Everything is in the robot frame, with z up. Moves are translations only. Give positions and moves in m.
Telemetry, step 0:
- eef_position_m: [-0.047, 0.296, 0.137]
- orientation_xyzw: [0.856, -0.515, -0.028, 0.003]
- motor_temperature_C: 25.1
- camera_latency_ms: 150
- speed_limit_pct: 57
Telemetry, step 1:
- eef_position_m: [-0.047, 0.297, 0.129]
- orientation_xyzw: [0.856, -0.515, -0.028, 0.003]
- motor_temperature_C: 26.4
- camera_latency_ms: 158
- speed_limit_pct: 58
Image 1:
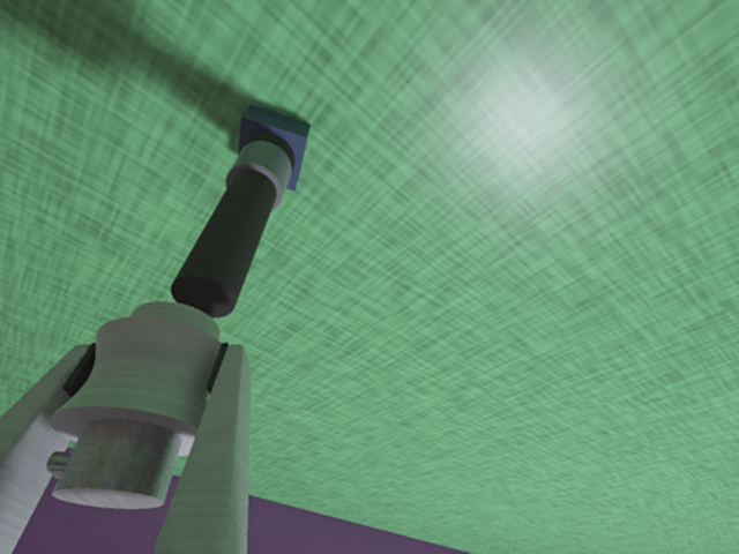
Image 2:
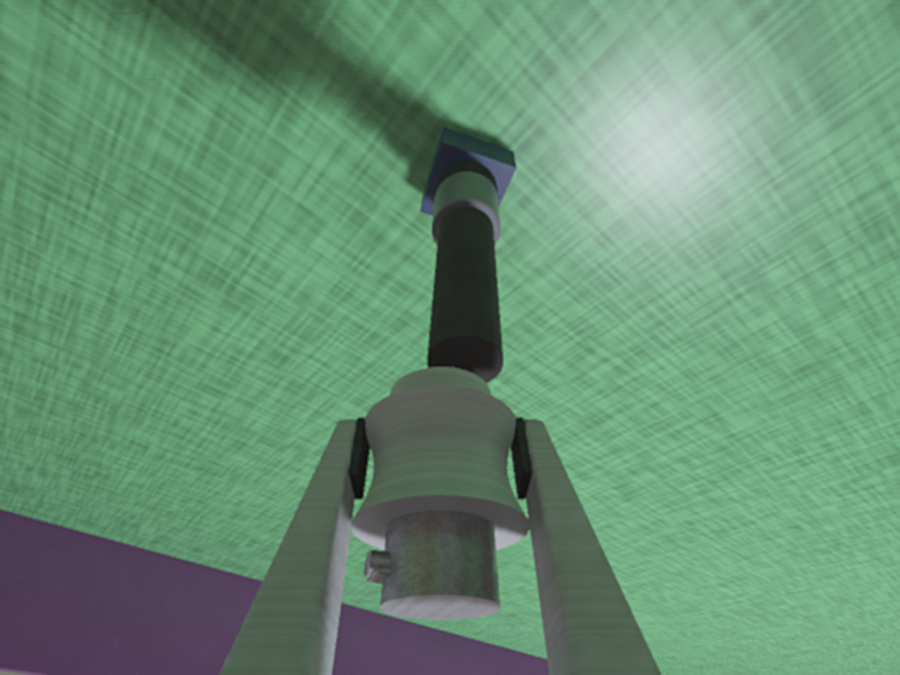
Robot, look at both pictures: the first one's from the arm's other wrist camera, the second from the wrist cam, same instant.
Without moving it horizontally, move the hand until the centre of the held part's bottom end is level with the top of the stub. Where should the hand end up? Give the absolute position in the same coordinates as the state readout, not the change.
[-0.047, 0.297, 0.120]

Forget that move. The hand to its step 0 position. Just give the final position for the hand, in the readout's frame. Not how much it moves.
[-0.047, 0.296, 0.137]
